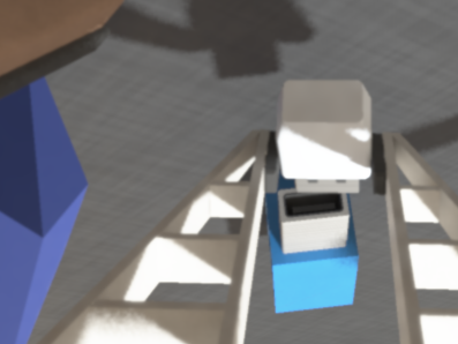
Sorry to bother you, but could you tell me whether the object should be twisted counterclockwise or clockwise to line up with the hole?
Counterclockwise
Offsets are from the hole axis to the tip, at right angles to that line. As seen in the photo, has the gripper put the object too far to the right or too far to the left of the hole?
It has put it too far to the right.
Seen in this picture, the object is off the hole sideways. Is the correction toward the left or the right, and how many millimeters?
Toward the left, 2.9 mm
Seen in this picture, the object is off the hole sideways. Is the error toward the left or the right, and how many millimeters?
Toward the right, 2.9 mm
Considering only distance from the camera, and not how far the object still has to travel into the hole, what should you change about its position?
Move it farther from the camera
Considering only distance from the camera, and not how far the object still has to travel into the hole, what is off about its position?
It is too close to the camera
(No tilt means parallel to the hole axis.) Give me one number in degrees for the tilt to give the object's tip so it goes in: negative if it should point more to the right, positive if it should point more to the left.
+3°
